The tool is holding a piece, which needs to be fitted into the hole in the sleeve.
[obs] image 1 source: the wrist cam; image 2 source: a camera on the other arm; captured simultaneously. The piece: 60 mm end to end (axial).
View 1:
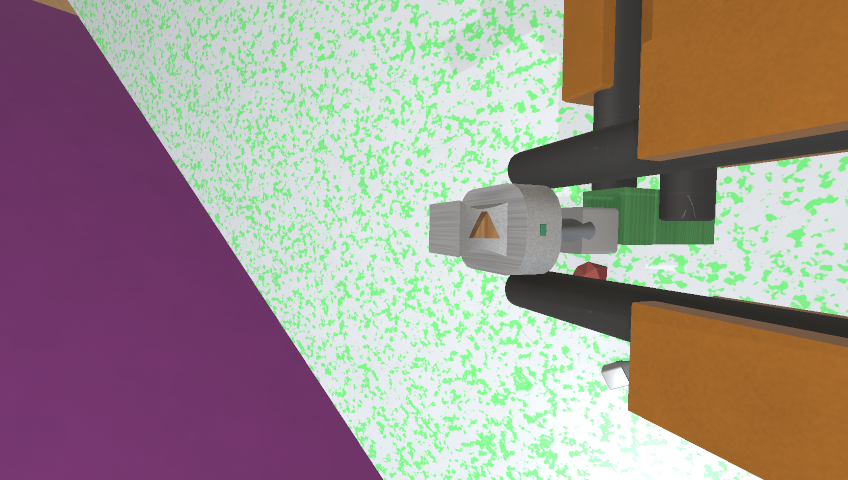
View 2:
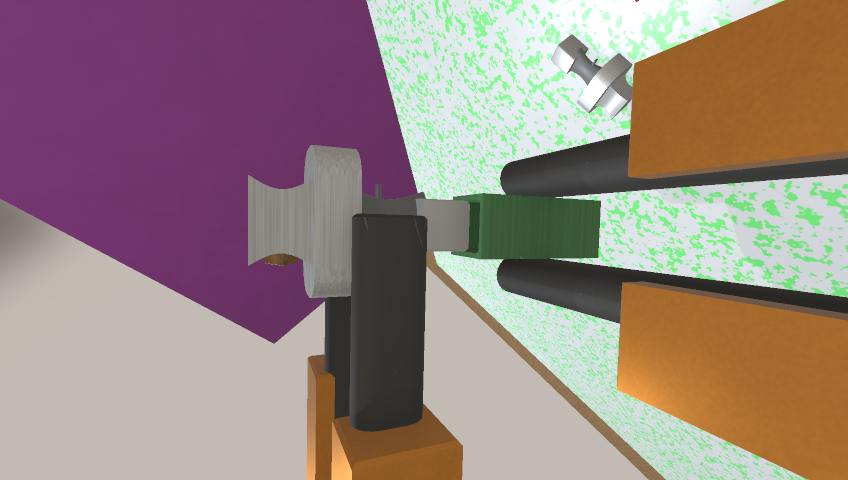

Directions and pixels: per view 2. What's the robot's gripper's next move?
Move the piece 0.49 cm towards the camera. Then guide it straight in.
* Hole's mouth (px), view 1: (602, 216)
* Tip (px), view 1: (601, 230)
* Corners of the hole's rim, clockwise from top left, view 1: (586, 195), (621, 192), (619, 239), (584, 238)
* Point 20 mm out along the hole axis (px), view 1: (555, 215)
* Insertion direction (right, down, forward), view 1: [0.93, -0.01, 0.37]
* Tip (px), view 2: (458, 225)
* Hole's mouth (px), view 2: (466, 226)
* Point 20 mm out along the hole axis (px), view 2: (403, 224)
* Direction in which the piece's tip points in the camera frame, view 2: [0.92, 0.00, 0.40]
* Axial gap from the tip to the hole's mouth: 0.01 cm
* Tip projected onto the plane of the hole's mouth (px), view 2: (458, 225)
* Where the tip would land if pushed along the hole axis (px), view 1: (601, 230)
